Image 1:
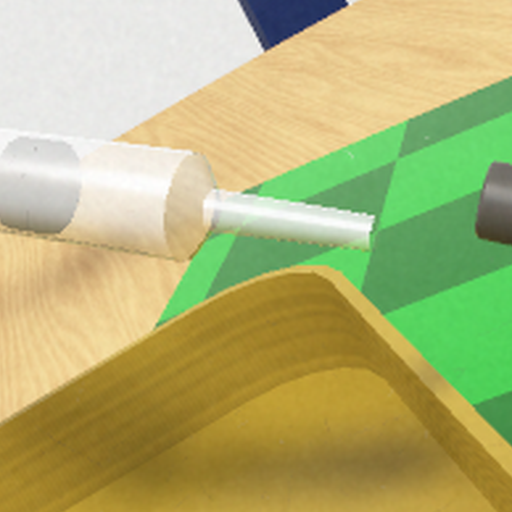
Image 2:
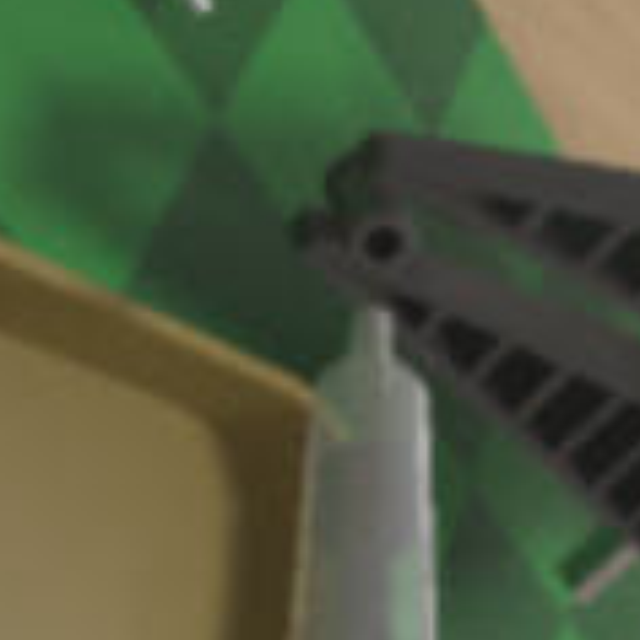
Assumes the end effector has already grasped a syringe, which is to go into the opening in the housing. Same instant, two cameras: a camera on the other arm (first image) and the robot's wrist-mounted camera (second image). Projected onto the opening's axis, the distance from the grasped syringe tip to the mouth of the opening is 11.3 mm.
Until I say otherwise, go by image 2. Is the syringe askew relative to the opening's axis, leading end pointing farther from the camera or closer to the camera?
Farther
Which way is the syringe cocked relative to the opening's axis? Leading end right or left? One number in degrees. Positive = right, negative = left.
7
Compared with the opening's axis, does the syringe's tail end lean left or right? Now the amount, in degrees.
Left, 7 degrees
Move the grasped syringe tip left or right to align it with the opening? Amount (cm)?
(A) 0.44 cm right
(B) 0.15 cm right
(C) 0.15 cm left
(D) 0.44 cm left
A
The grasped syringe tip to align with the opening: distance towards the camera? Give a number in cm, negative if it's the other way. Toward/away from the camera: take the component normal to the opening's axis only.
0.51
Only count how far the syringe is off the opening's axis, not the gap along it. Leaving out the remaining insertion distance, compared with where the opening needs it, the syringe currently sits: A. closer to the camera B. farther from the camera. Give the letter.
B
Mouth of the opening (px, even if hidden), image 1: (484, 199)
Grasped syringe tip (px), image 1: (375, 233)
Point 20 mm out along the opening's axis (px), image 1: (318, 164)
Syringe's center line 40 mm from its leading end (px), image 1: (78, 191)
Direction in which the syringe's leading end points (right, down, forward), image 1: [0.97, 0.15, -0.21]
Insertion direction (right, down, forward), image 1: [0.97, 0.22, -0.10]
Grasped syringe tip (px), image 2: (371, 320)
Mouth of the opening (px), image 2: (383, 244)
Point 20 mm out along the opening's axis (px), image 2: (402, 305)
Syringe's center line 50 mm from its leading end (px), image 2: (366, 520)
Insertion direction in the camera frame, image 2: [-0.12, -0.64, 0.76]
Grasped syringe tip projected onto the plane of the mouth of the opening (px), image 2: (362, 285)
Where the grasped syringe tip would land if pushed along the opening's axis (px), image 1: (470, 254)
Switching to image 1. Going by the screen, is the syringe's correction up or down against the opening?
The correction is up on the screen.
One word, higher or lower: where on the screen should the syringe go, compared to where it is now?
higher
